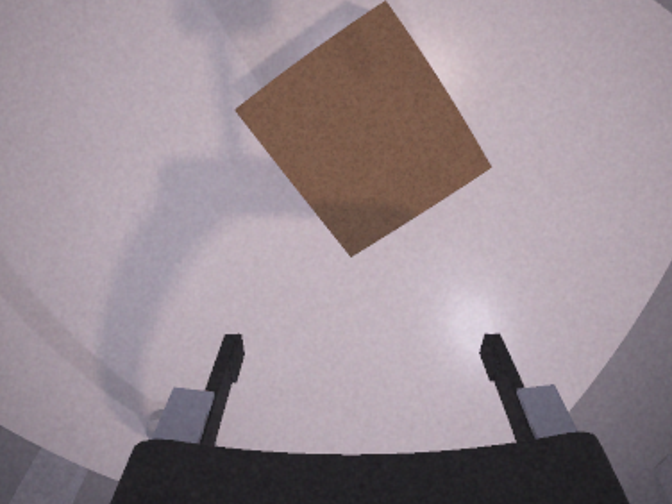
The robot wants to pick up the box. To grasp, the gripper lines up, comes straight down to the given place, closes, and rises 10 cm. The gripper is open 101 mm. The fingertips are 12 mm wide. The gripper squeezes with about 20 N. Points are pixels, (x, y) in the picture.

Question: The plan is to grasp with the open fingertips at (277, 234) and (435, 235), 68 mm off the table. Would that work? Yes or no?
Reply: No
